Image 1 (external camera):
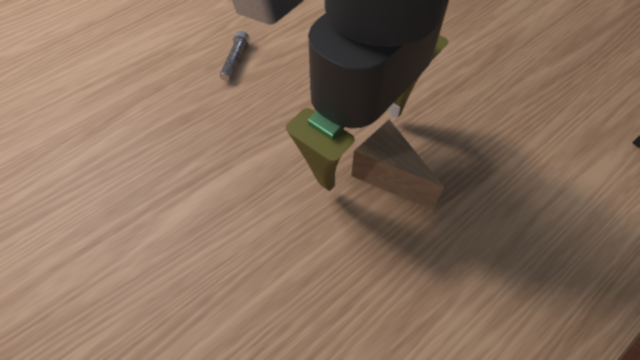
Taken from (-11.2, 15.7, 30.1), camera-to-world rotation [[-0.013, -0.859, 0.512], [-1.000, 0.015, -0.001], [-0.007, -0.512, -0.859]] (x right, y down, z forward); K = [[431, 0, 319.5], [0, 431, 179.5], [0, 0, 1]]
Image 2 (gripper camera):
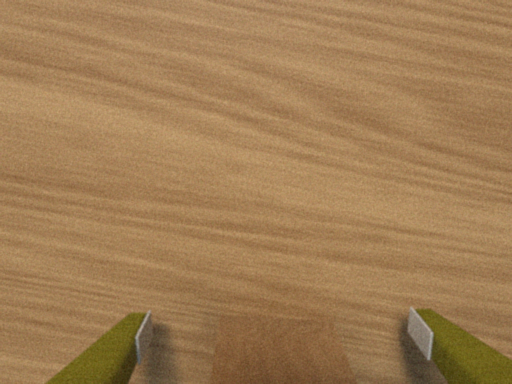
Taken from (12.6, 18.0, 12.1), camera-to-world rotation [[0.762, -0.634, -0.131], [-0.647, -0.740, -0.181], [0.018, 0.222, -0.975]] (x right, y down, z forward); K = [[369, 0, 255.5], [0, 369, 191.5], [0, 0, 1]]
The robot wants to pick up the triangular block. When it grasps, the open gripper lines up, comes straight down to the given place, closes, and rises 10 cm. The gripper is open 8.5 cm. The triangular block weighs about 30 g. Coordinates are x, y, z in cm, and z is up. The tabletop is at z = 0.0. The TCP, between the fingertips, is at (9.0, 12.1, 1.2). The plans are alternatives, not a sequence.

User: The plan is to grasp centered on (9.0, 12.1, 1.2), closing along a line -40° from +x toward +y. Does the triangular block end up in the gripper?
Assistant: No

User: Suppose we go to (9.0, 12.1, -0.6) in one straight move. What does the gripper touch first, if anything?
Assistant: The table

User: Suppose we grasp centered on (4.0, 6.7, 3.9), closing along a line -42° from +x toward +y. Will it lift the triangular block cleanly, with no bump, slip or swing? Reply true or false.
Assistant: false

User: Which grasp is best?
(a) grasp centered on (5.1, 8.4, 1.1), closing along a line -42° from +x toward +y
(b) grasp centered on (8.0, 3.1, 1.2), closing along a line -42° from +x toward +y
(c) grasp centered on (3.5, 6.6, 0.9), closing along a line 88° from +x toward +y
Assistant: (a)

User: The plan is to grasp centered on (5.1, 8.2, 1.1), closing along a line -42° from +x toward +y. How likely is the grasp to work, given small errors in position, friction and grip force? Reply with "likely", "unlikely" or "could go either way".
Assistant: likely

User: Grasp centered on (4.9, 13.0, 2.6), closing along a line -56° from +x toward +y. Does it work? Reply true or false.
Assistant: false

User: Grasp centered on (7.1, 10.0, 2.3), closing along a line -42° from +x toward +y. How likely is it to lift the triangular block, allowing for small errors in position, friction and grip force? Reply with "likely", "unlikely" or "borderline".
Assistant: likely
